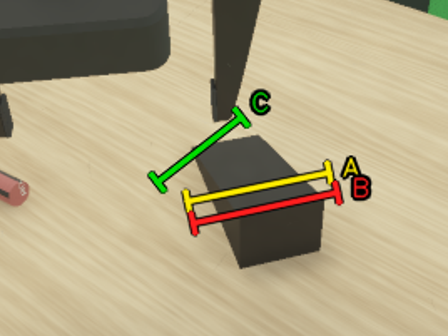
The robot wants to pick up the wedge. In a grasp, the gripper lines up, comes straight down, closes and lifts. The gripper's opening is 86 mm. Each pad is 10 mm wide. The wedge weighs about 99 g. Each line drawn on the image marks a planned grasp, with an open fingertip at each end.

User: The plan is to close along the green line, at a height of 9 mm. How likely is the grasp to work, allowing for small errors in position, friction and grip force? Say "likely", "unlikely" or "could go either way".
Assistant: unlikely
